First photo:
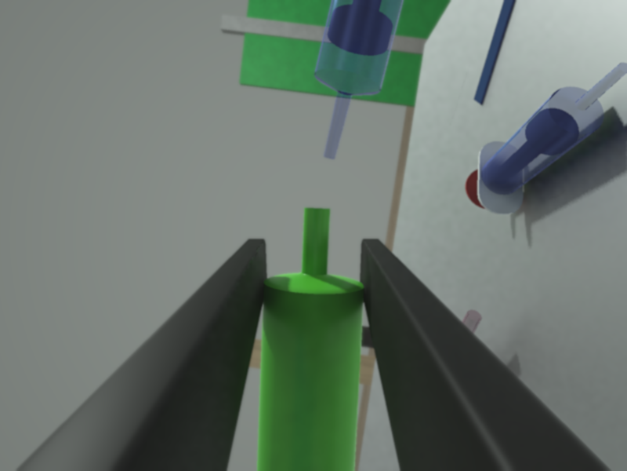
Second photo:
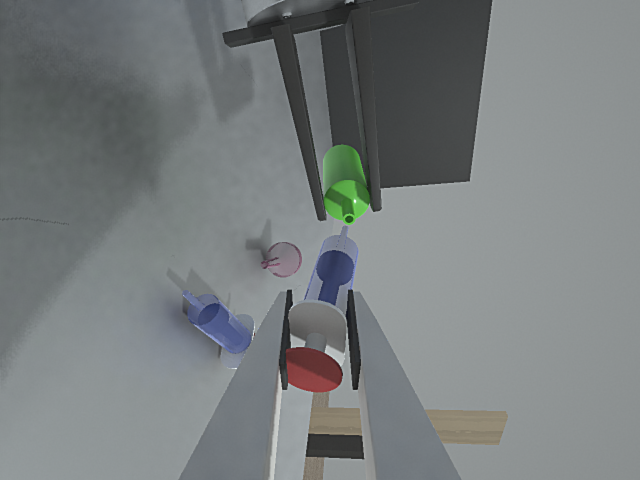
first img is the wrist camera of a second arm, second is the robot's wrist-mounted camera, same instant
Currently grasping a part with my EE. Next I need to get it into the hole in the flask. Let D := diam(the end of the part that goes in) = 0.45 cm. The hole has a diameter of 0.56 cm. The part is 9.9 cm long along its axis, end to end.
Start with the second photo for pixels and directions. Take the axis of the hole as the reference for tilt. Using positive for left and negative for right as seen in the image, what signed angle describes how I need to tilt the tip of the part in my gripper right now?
11°

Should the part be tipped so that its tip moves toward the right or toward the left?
Its tip should move toward the left.

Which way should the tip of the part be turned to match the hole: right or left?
Left

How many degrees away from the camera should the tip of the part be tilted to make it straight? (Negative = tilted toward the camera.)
-2°

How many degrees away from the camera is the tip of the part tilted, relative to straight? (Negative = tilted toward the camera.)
2°

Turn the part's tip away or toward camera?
toward

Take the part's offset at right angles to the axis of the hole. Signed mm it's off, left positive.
3.0 mm

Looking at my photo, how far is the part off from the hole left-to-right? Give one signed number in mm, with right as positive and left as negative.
-3.0 mm

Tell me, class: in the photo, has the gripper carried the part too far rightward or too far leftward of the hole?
It has carried it too far leftward.

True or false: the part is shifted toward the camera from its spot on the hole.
True
